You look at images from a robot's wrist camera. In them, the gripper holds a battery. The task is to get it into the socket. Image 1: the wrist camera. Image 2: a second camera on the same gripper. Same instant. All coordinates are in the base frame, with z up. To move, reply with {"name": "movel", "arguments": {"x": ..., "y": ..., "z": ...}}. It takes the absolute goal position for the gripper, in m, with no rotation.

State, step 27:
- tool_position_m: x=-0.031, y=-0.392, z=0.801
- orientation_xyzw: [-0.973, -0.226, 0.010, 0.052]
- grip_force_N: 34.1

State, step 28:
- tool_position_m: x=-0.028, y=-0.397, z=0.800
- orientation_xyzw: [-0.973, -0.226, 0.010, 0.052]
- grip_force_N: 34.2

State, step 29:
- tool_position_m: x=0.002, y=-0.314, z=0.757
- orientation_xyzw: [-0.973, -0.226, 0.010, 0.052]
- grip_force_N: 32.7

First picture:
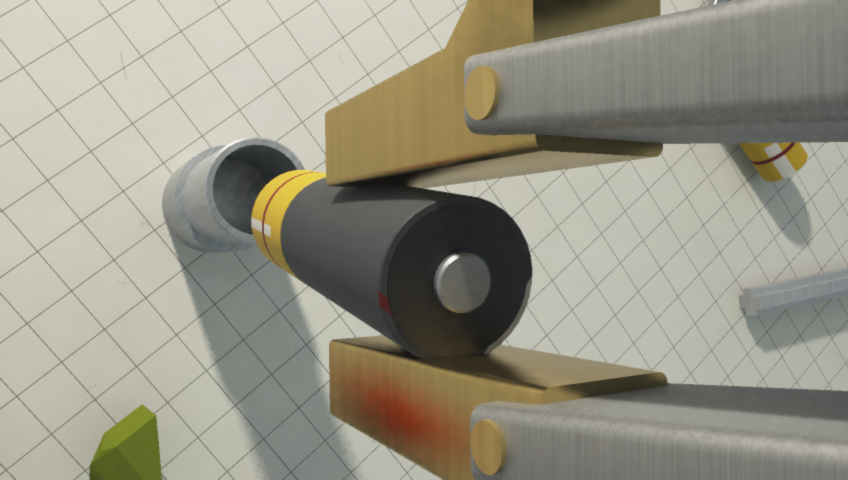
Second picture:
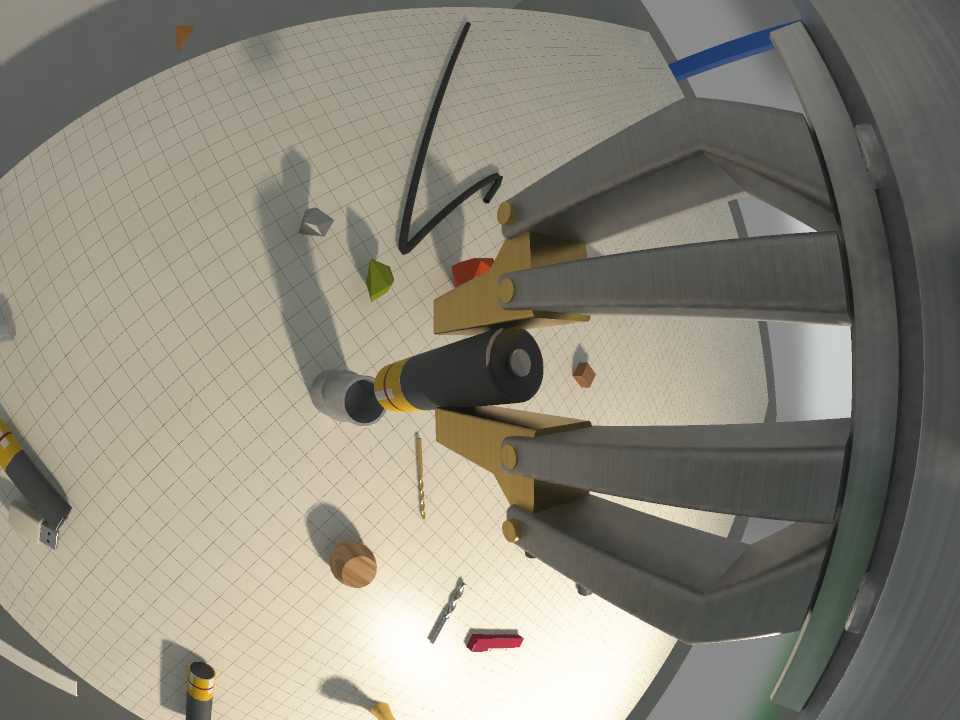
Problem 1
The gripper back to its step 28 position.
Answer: {"name": "movel", "arguments": {"x": -0.028, "y": -0.397, "z": 0.800}}
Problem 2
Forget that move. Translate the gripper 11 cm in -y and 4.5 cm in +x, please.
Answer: {"name": "movel", "arguments": {"x": 0.047, "y": -0.424, "z": 0.757}}
